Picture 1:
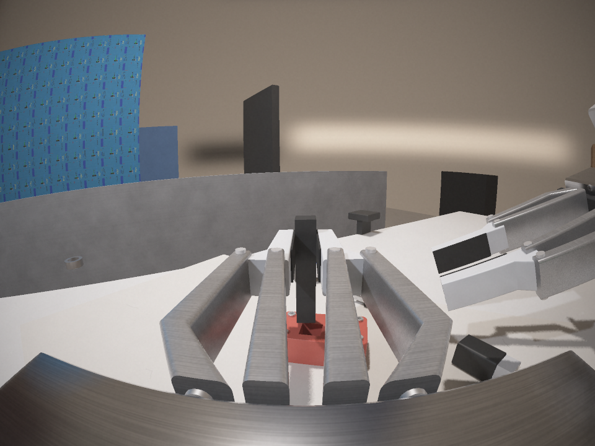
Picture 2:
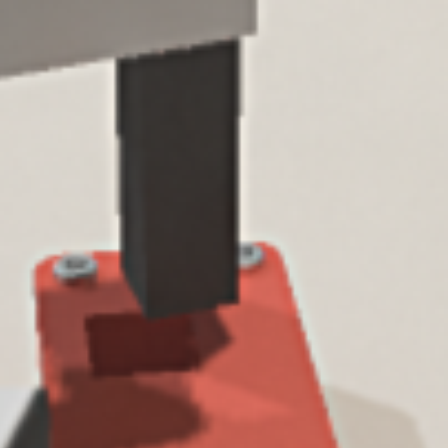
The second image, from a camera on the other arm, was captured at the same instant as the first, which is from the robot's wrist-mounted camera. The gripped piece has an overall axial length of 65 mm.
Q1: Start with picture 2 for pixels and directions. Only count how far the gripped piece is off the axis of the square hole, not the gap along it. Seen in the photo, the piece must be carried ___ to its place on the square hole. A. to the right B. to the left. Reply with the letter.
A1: B

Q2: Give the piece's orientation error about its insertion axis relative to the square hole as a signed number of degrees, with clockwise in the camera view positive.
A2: -11°

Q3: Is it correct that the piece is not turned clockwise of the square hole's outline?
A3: Yes

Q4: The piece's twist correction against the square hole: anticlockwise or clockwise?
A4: The twist correction is clockwise.

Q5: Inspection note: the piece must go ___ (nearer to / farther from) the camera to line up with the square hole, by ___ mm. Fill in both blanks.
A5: Nearer to, 4.7 mm
